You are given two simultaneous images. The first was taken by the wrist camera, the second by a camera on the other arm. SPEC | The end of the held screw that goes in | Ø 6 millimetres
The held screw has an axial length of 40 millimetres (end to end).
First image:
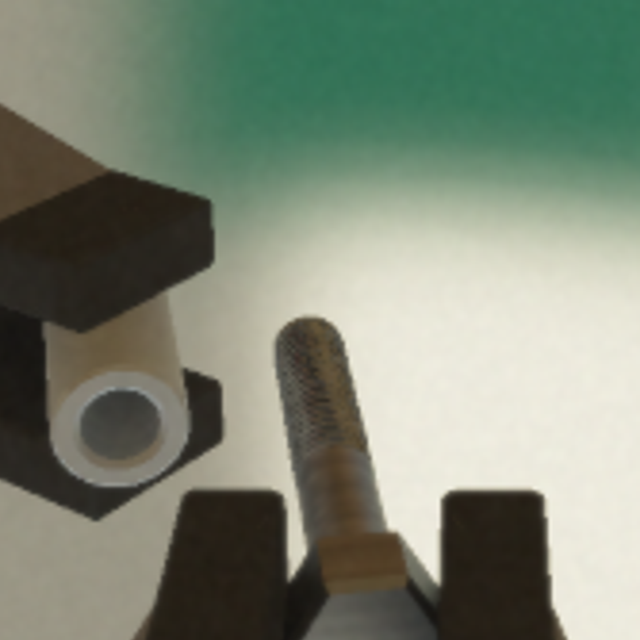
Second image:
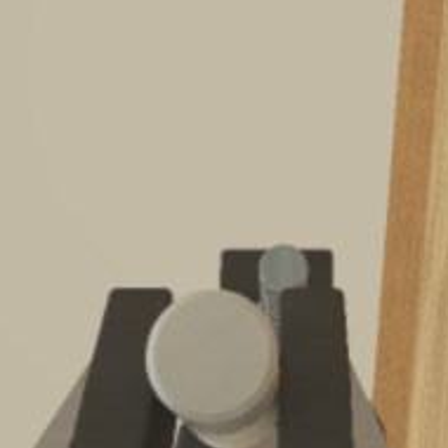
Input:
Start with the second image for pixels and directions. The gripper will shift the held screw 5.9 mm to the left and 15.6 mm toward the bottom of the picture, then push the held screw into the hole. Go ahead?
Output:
Not yet. Swing the held screw's back end 3° toward the top of the picture, pivoting on its tip. Then make that move, and guide it straight in.
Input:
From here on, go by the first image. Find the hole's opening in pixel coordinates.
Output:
(120, 428)
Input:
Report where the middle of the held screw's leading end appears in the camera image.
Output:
(308, 346)
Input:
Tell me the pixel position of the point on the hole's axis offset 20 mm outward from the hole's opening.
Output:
(136, 565)
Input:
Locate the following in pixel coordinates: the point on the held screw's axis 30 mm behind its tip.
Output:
(350, 555)
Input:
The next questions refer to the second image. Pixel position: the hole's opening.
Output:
(232, 399)
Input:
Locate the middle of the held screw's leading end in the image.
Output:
(283, 266)
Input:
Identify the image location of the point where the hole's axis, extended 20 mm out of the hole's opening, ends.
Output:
(239, 414)
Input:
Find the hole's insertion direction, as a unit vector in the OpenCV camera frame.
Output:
[0.00, -0.36, -0.93]
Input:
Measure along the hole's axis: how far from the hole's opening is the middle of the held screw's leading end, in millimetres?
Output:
0.3 mm
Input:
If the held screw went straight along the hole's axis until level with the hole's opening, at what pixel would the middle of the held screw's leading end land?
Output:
(283, 266)
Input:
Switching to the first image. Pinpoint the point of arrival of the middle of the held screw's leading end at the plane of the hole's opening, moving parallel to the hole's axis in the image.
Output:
(307, 344)
